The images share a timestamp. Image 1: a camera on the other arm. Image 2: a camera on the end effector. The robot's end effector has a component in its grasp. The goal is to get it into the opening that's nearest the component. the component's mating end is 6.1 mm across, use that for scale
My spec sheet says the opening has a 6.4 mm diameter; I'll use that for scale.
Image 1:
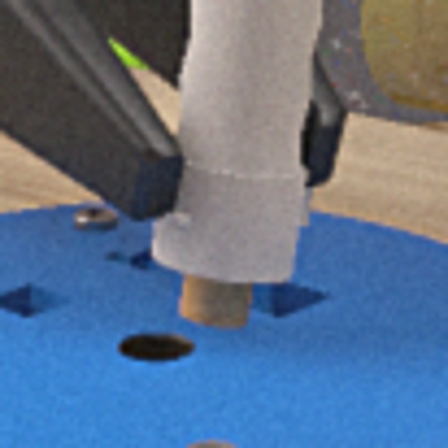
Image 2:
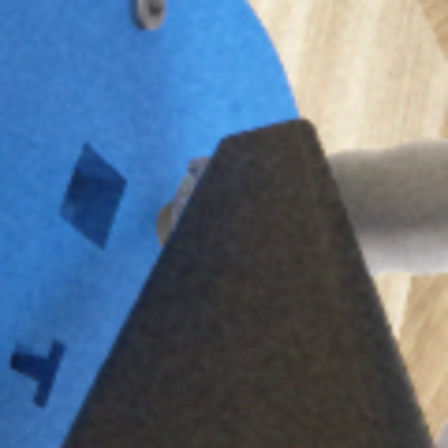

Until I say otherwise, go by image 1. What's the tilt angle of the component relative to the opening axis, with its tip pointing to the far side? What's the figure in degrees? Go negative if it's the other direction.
-6
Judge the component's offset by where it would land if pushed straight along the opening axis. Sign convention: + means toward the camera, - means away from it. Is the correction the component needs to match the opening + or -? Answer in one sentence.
The correction is +.
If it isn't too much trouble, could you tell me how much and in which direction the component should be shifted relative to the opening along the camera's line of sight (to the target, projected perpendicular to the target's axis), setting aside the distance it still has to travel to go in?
2 mm toward the camera
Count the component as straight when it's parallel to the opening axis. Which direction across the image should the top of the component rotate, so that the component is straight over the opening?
Left
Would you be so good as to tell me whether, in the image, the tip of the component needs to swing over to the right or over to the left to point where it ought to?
It needs to swing 9° over to the right.
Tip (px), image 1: [213, 318]
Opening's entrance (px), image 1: [155, 347]
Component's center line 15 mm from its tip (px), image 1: [235, 158]
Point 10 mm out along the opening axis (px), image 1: [151, 243]
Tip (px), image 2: [176, 229]
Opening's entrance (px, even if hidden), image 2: [179, 269]
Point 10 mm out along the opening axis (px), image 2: [262, 277]
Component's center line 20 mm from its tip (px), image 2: [341, 214]
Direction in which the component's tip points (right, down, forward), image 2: [-0.81, 0.09, 0.58]
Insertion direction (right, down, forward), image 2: [-0.89, -0.03, 0.46]
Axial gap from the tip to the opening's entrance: 2 mm
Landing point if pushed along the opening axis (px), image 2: [161, 228]
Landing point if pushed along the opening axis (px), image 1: [214, 337]
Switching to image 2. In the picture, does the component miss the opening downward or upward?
It misses upward in the picture.
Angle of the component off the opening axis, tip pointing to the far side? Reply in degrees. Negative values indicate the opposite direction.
9
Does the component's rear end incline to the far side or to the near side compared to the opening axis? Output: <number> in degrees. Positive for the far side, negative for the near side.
-9
